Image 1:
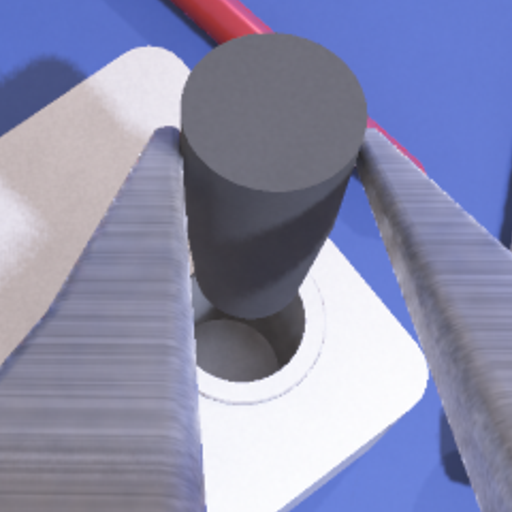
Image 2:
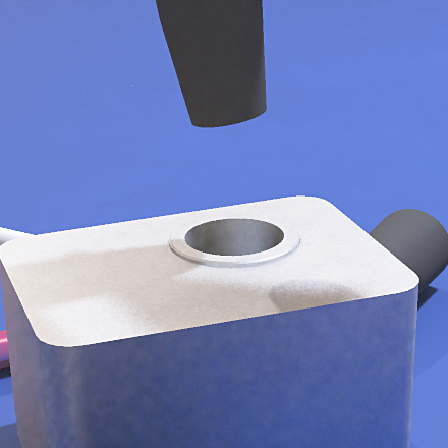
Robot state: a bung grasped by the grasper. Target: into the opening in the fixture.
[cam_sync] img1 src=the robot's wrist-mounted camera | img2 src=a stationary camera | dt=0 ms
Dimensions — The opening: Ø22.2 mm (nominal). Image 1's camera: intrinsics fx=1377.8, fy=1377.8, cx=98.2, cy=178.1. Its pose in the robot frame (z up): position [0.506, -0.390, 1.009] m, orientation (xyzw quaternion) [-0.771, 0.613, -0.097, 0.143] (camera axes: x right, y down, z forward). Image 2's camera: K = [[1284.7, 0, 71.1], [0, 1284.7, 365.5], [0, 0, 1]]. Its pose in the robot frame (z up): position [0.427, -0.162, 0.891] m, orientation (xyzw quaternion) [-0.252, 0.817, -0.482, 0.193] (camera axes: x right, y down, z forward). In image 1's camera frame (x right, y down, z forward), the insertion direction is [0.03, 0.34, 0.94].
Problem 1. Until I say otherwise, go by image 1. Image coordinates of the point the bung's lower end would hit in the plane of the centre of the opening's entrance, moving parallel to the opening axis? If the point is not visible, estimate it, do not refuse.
(236, 314)
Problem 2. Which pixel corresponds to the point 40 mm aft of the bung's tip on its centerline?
(269, 133)
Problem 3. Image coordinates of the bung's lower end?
(248, 268)
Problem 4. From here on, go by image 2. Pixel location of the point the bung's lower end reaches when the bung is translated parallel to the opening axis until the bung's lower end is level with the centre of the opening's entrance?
(230, 237)
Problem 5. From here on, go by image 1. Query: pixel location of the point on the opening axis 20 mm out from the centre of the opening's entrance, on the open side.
(248, 286)
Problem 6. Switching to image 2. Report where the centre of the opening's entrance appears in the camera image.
(234, 236)
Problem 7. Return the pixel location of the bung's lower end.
(228, 115)
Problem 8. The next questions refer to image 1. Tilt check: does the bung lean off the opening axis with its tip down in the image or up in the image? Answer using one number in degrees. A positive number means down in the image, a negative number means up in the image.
9
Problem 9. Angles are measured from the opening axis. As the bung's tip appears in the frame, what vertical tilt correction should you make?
Tip tilted up
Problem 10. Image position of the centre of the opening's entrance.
(239, 317)
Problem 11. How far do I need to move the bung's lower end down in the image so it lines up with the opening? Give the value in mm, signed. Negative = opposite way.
0.5
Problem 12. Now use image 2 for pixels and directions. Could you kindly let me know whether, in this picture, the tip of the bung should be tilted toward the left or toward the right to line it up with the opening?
The tip should be tilted toward the left.
